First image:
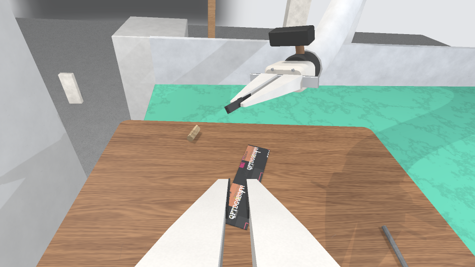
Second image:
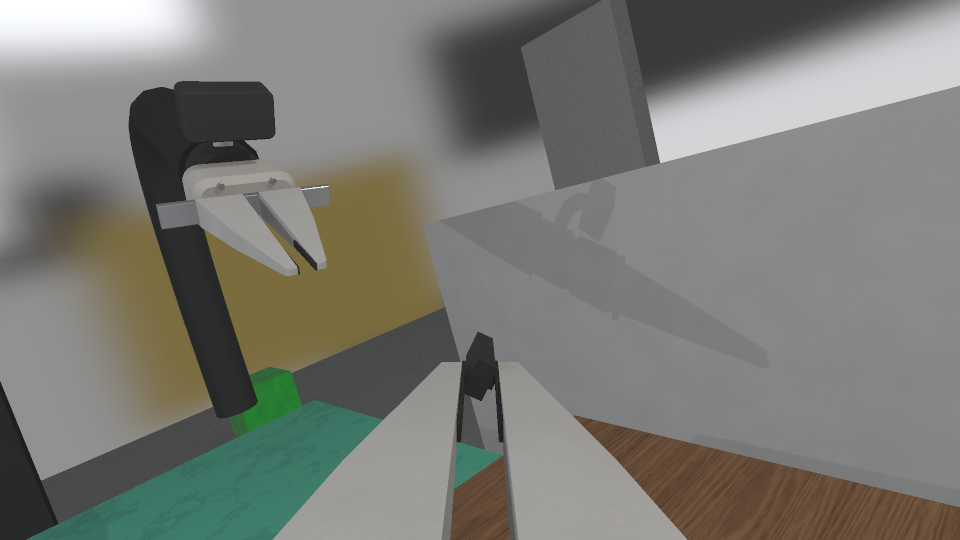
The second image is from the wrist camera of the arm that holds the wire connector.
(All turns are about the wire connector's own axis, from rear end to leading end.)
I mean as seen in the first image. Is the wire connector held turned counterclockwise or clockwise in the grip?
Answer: Counterclockwise

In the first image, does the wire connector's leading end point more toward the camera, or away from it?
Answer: Toward

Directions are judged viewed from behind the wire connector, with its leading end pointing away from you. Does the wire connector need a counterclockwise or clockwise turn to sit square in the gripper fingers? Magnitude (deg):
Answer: Counterclockwise, 25 degrees

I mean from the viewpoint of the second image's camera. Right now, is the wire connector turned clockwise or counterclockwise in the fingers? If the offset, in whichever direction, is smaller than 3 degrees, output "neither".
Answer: Clockwise
